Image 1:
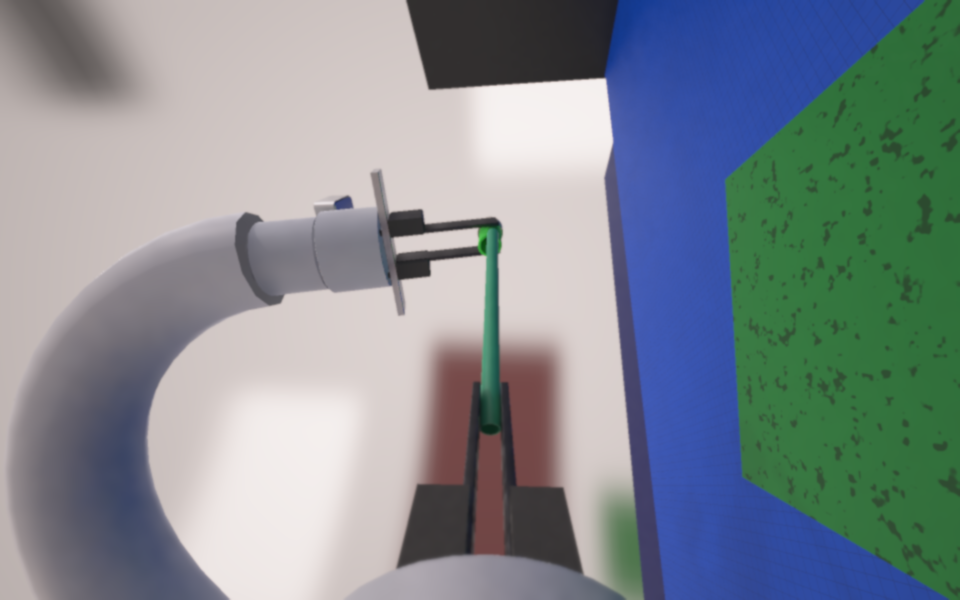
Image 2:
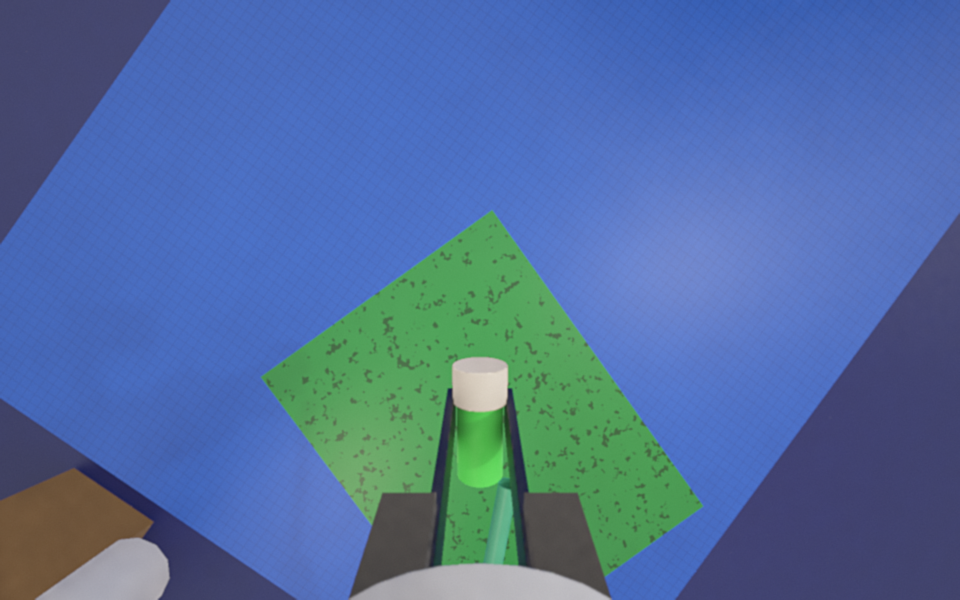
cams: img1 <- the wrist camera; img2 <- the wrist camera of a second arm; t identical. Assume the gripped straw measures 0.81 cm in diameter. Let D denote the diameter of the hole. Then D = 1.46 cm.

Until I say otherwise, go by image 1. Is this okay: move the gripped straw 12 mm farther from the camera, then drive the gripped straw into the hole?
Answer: Not yet. Tilt the gripped straw's tail end 10° closer to the camera, pivoting on its leading end. Then make that move, and guide it straight in.
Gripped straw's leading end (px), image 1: (492, 233)
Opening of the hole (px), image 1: (489, 246)
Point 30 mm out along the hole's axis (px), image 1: (489, 260)
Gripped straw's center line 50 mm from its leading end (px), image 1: (492, 270)
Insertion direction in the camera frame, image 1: [0.03, -0.46, 0.89]
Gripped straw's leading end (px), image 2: (508, 483)
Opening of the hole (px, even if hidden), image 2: (480, 473)
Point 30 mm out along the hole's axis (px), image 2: (480, 541)
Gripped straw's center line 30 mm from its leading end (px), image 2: (495, 549)
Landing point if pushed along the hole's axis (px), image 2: (508, 469)
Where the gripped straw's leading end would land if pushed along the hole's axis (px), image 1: (492, 230)
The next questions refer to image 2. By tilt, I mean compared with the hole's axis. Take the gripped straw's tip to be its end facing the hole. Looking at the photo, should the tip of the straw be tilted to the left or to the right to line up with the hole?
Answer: To the left.
